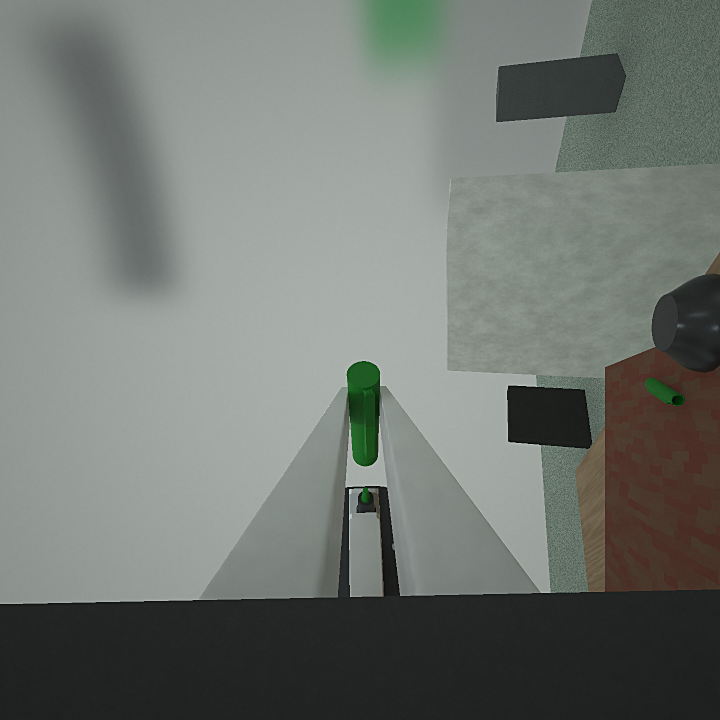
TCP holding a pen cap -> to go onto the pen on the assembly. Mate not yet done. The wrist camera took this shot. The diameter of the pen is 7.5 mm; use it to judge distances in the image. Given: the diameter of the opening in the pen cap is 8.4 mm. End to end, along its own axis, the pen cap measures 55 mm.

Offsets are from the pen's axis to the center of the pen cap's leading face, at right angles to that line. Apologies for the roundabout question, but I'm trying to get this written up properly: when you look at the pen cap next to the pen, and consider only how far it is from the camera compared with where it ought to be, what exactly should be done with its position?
Move it closer to the camera
